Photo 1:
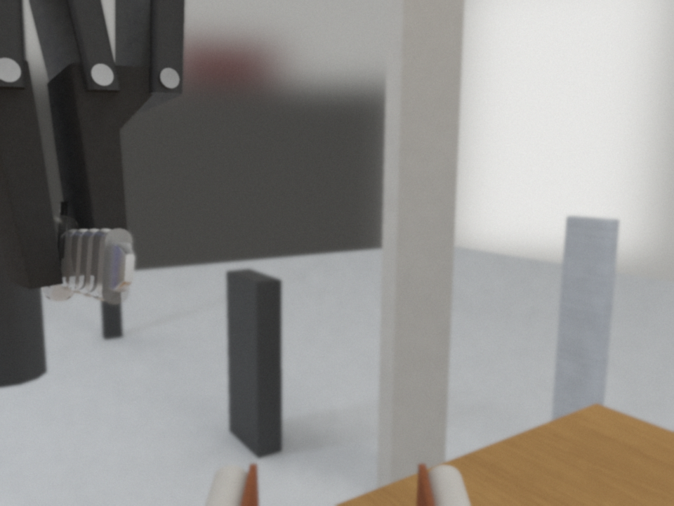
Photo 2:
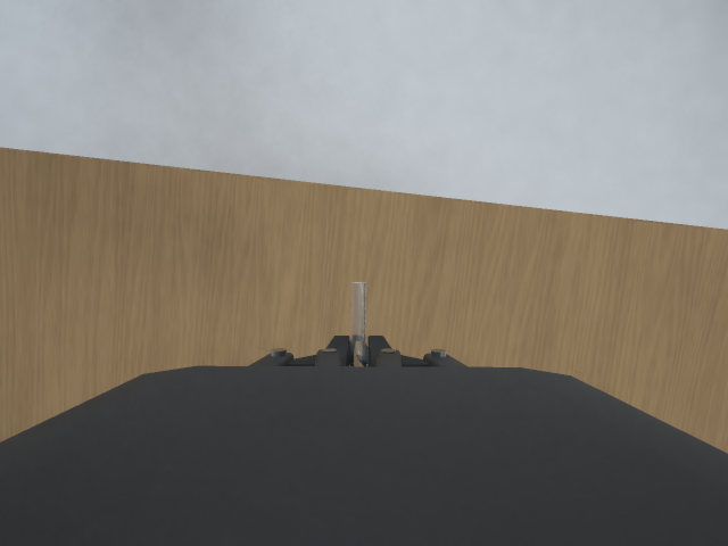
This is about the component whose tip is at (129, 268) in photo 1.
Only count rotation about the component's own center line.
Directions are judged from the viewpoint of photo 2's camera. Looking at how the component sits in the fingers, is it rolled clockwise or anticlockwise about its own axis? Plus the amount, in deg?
anticlockwise, 11°
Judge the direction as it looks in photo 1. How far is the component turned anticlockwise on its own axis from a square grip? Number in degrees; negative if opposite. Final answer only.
-11
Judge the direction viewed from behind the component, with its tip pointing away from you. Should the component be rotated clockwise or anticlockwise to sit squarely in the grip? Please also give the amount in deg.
clockwise, 11°
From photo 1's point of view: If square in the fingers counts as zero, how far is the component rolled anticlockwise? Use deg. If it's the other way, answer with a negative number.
-11
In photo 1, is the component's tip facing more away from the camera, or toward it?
toward
